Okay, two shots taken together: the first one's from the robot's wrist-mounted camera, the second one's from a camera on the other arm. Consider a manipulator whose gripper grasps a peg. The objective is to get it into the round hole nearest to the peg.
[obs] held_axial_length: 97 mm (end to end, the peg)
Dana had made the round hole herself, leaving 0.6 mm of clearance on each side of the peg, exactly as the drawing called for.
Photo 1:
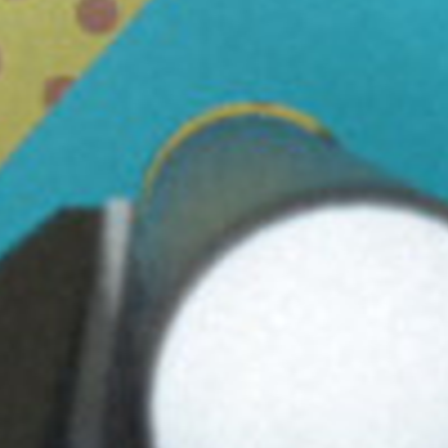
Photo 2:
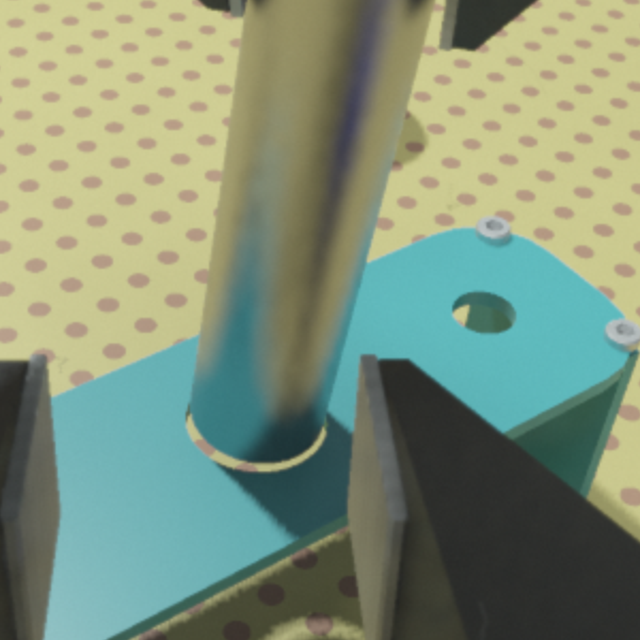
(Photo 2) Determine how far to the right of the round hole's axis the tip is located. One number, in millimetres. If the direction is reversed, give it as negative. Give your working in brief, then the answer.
Tip at [256, 415], round hole at [256, 418]
Gap along the axis ≈ 1.1 mm
Pushed straight in, it lands at [255, 420]
Its miss has a component of 0.4 px to the left
Scale that way ≈ 6.52 px/mm
Offset = 0.4 / 6.52 = 0.1 mm
=> -0.1

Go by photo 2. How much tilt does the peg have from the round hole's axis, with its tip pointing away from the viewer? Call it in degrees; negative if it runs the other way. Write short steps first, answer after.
If it were straight, the peg would be seen about 44° from end-on
It's seen about 42° from end-on
Its rear end leans 44 - 42 = 2° toward the viewer, so its tip points away from the viewer
=> 2

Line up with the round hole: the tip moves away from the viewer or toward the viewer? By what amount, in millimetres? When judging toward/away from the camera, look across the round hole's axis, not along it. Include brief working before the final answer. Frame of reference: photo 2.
Tip at [256, 415], round hole at [256, 418]
Gap along the axis ≈ 1.1 mm
Pushed straight in, it lands at [255, 420]
Its miss has a component of 1.8 px toward the viewer
Scale that way ≈ 4.67 px/mm
Offset = 1.8 / 4.67 = 0.4 mm
=> away, 0.4 mm

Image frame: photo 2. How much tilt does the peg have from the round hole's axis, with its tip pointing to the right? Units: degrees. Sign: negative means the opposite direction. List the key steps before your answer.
Tip at [256, 415]
50 mm back along its center line: [309, 150]
If it were straight, that would be at [276, 134]
The difference has a component of 33.8 px to the right
At about 8.08 px/mm, that's 33.8 / 8.08 = 4.2 mm
Its rear end leans asin(4.2 / 50) = 5° that way, so its tip points to the left
=> -5
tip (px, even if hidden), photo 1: [251, 222]
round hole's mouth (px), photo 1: [251, 217]
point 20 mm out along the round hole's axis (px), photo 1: [242, 229]
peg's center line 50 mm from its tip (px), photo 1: [288, 287]
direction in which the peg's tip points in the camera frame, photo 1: [-0.13, -0.18, 0.98]
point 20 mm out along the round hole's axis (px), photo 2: [263, 320]
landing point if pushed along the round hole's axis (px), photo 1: [251, 222]

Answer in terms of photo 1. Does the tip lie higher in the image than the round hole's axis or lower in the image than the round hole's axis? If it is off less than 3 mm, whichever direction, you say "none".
none
